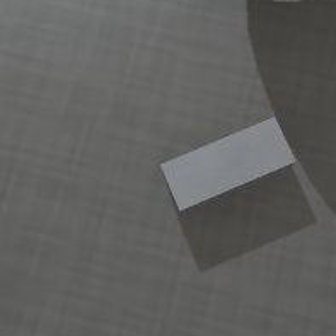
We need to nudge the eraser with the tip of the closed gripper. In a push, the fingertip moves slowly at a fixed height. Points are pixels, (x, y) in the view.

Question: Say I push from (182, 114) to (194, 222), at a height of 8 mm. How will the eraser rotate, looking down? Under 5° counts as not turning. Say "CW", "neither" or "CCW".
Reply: CCW
